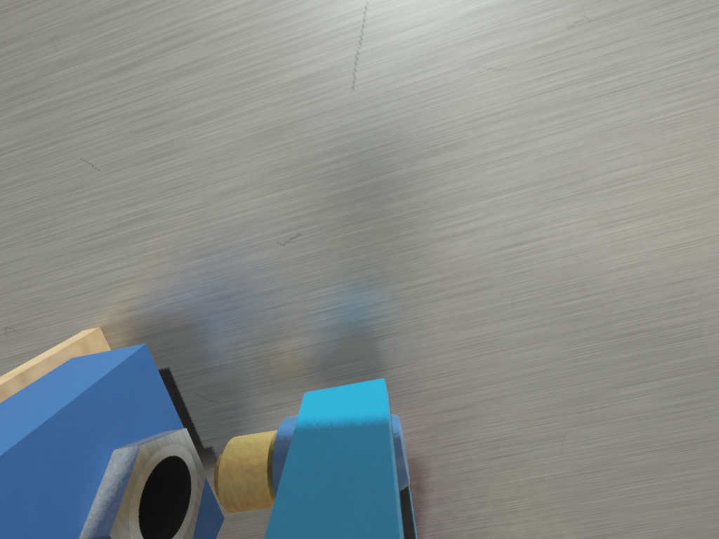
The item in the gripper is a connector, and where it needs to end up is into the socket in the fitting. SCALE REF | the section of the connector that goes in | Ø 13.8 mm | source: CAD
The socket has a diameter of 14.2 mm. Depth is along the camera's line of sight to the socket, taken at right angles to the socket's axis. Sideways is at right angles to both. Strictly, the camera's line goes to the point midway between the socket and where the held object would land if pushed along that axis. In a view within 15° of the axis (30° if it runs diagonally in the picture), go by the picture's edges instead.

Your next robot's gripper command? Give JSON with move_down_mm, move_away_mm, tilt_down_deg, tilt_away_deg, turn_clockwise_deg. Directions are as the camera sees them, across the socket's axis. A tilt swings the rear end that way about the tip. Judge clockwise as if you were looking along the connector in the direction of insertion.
{"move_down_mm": 2.6, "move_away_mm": -8.1, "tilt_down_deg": 0, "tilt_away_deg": 0, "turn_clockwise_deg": 0}

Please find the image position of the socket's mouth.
(167, 498)

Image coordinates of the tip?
(226, 474)

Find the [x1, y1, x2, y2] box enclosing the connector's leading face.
[213, 448, 237, 501]

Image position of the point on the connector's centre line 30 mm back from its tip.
(365, 454)

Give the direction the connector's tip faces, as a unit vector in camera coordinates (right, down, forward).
[-0.98, 0.19, 0.09]

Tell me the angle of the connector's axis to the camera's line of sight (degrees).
61.2°

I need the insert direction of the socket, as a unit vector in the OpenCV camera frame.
[-0.98, 0.20, 0.09]

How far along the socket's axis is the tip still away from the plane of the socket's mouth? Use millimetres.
7.1 mm

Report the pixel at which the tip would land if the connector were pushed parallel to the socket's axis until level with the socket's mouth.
(195, 478)
